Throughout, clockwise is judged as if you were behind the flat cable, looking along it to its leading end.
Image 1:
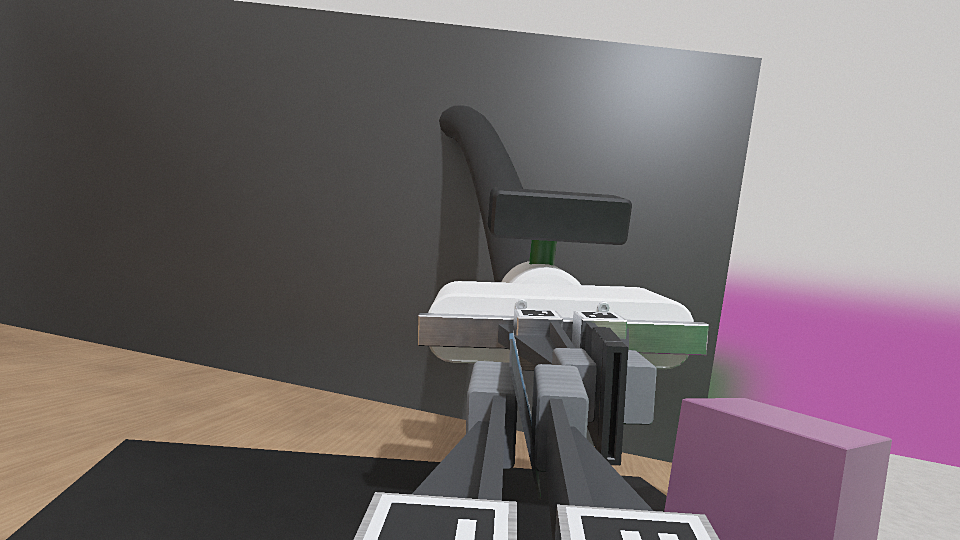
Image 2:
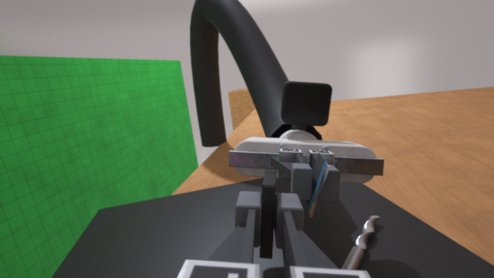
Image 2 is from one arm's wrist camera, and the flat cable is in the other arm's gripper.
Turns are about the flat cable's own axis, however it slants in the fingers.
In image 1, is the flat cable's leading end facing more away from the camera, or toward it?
Away

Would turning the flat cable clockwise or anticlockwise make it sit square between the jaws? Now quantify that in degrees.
14° clockwise
